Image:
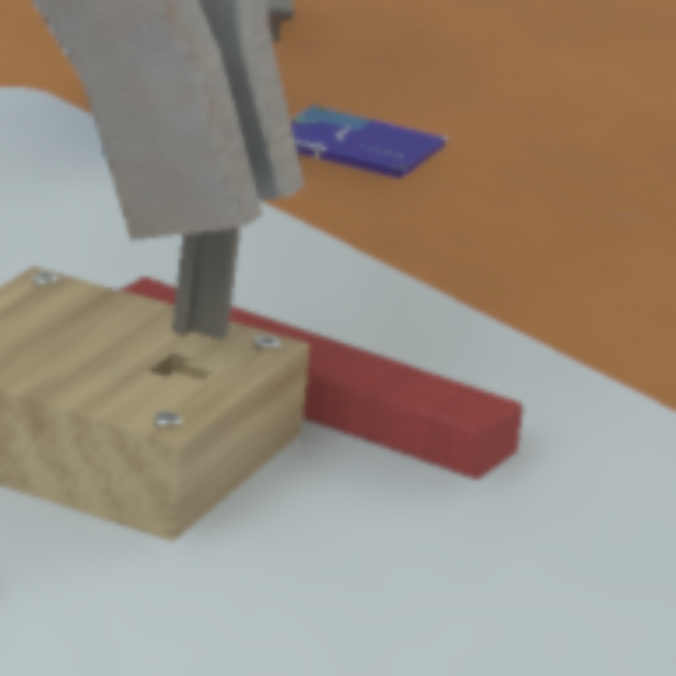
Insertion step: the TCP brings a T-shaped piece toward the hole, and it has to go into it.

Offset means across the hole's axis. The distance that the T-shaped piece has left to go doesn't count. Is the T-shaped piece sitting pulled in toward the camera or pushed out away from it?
Pushed out away from the camera, 6.0 mm.
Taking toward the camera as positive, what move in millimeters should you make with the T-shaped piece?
6.0 mm
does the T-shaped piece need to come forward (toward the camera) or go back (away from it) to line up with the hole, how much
forward, 6.0 mm
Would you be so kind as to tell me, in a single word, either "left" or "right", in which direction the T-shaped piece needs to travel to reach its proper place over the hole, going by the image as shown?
left
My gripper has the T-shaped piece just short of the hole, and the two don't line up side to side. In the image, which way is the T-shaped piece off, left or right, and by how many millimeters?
Right, 2.7 mm
